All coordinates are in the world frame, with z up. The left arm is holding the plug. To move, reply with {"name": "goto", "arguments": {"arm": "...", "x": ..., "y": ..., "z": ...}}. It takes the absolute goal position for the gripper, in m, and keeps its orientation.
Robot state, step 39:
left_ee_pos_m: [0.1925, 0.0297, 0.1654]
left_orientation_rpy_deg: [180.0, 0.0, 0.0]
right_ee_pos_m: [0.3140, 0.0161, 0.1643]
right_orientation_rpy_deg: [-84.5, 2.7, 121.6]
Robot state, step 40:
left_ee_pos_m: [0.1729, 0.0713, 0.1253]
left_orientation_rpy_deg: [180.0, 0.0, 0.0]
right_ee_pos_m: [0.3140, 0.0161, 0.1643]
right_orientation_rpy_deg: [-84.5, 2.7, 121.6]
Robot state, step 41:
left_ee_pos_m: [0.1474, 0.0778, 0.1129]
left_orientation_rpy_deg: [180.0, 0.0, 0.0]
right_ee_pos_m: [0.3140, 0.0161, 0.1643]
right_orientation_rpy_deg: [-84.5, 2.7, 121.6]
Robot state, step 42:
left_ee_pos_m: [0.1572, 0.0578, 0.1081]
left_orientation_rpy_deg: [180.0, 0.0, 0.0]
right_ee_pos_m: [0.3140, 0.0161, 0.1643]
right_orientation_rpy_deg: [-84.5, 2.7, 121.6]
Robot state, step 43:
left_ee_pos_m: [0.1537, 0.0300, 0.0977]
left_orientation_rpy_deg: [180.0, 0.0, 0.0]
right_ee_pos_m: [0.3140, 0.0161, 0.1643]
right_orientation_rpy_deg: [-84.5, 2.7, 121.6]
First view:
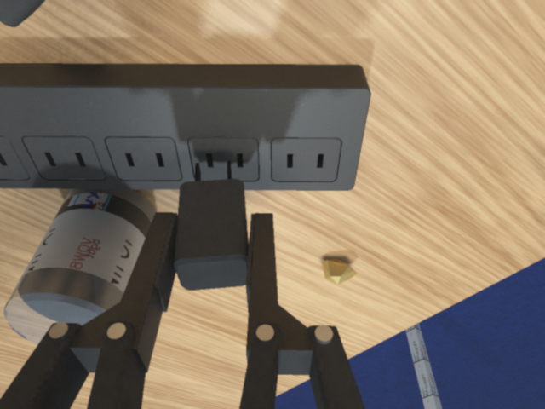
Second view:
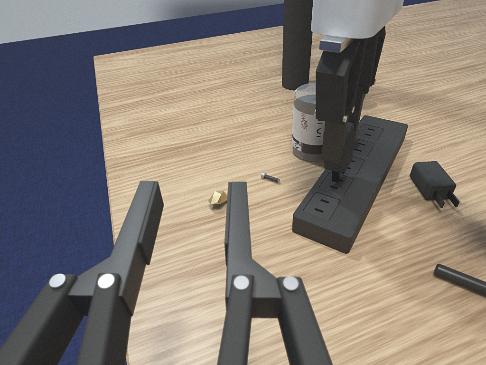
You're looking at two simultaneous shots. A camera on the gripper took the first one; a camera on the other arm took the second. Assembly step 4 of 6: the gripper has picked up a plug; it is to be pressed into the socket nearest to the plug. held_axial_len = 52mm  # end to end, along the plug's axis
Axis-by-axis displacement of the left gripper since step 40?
[-0.0192, -0.0413, -0.0276]
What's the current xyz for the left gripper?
[0.1537, 0.0300, 0.0977]
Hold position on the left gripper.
{"name": "goto", "arguments": {"arm": "left", "x": 0.1537, "y": 0.0300, "z": 0.0977}}
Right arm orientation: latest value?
[-84.5, 2.7, 121.6]
